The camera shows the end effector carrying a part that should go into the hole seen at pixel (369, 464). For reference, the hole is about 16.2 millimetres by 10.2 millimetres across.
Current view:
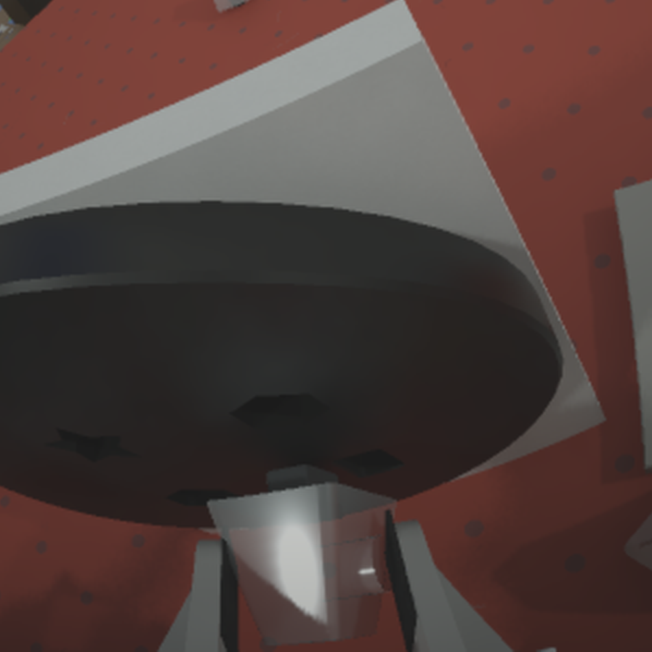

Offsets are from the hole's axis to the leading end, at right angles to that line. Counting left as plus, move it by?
-13.4 mm
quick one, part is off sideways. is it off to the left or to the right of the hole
to the left
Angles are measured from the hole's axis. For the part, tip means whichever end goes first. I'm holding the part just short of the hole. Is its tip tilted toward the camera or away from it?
Toward the camera.
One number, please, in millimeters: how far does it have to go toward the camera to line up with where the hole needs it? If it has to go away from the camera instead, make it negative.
-5.6 mm
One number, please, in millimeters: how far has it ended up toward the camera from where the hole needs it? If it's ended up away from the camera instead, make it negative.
+5.6 mm
